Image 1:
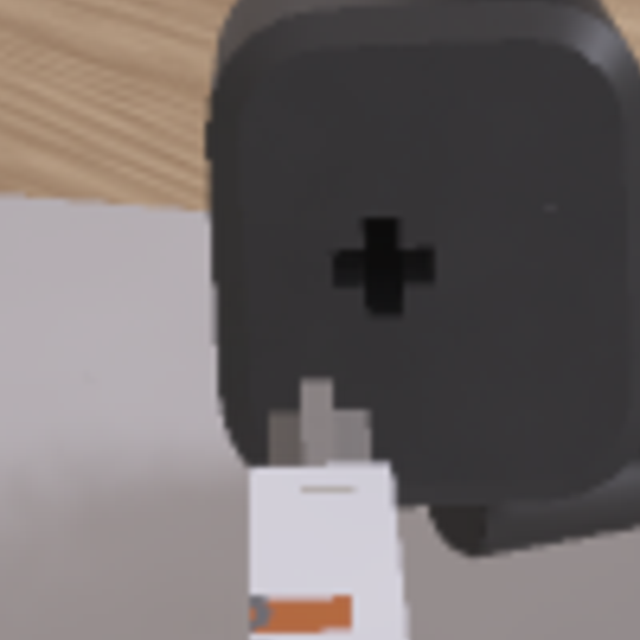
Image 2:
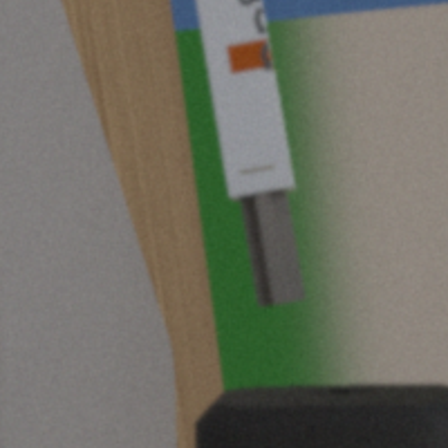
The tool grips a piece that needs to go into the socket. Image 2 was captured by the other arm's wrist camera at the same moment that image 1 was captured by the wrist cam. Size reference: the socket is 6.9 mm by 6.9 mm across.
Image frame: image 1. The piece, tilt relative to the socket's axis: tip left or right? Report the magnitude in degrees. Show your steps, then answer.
Tip at x=318, y=424
20 mm back along its center line: x=325, y=570
If it were straight, that would be at x=320, y=522
The difference has a component of 6.1 px right
At about 17.26 px/mm, that's 6.1 / 17.26 = 0.4 mm
Its tail end leans asin(0.4 / 20) = 1° that way, so its tip points left
Answer: 1° left
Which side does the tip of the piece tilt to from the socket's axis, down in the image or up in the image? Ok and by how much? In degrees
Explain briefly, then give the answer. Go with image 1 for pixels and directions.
Tip at x=318, y=424
20 mm back along its center line: x=325, y=570
If it were straight, that would be at x=320, y=522
The difference has a component of 48.6 px down in the image
At about 16.53 px/mm, that's 48.6 / 16.53 = 2.9 mm
Its tail end leans asin(2.9 / 20) = 8° that way, so its tip points up in the image
Answer: 8° up
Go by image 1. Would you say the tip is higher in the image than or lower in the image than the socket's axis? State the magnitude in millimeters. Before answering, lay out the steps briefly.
Tip at x=318, y=424, socket at x=383, y=267
Gap along the axis ≈ 11.4 mm
Pushed straight in, it lands at x=317, y=376
Its miss has a component of 110.1 px down in the image
Scale that way ≈ 14.41 px/mm
Offset = 110.1 / 14.41 = 7.6 mm
Answer: 7.6 mm lower
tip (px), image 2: x=282, y=303
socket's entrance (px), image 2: x=339, y=391
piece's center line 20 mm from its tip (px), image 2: x=257, y=158
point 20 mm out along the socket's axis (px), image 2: x=335, y=236
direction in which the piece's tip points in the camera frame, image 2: [0.17, 0.98, -0.11]
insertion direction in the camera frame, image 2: [0.02, 0.99, -0.12]
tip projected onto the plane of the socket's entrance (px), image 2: x=284, y=389
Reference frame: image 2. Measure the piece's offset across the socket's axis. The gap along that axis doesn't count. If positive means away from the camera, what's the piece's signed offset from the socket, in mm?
+4.9 mm
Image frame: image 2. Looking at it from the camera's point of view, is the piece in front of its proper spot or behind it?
behind
